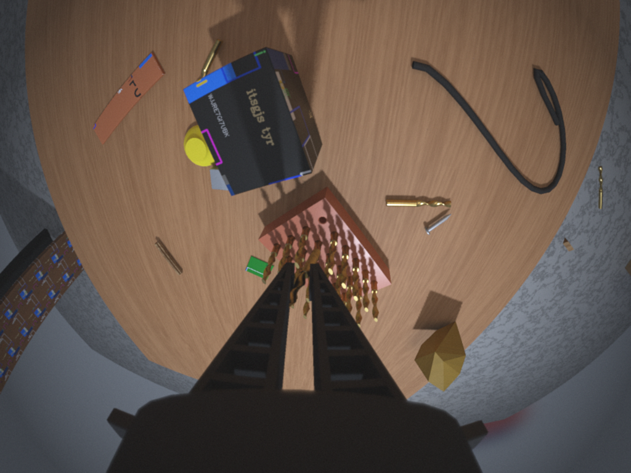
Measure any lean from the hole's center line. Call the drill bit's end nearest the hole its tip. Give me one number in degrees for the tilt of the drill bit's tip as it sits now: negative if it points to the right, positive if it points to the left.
-11°
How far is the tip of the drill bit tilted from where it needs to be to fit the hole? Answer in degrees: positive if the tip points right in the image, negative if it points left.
+11°
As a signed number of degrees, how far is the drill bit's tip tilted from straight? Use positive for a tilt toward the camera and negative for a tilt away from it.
-4°
